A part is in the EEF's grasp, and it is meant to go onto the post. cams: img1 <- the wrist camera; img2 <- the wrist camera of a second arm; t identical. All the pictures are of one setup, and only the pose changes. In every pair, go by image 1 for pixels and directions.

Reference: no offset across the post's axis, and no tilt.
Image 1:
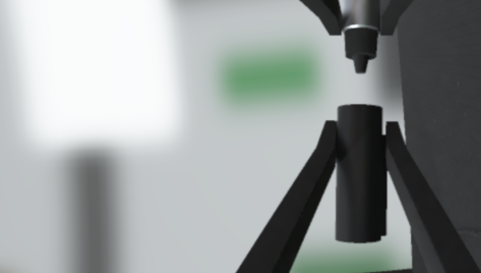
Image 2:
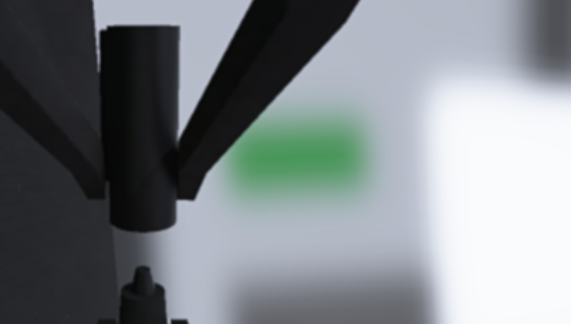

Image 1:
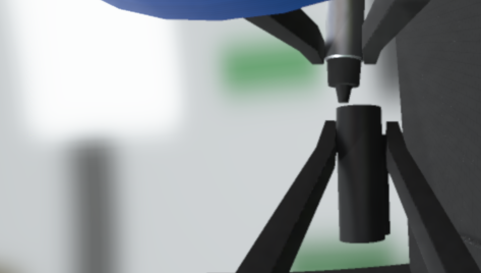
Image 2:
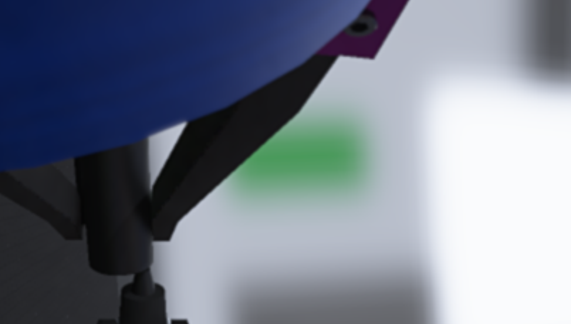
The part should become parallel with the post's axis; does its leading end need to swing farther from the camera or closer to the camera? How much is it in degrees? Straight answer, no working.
Closer, 1 degree
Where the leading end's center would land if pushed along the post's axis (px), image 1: (358, 103)
